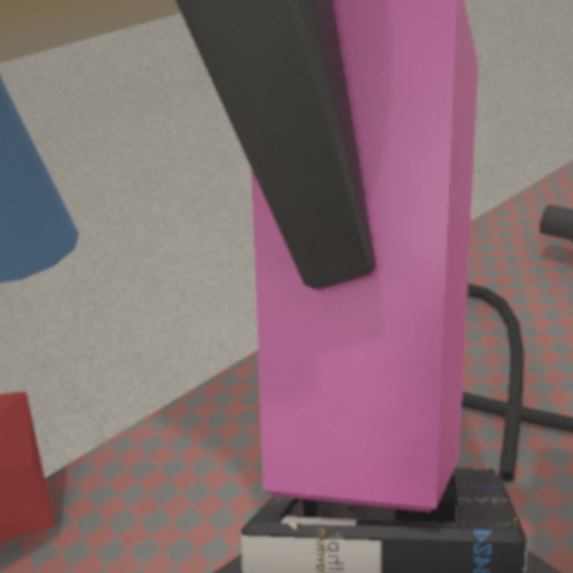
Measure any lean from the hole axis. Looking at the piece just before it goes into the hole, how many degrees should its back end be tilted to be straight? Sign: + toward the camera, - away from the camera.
-3°

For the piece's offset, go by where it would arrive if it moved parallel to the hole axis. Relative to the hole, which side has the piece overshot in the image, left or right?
Left

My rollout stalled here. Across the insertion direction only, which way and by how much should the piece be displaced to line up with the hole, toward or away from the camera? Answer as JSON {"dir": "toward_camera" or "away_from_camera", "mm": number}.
{"dir": "away_from_camera", "mm": 4.4}

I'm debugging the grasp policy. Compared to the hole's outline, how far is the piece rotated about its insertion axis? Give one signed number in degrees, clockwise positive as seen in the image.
9°

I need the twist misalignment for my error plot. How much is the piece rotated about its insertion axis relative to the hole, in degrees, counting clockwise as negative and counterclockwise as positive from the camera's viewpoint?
-9°

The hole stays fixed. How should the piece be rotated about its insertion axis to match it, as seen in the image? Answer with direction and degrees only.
counterclockwise 9 degrees
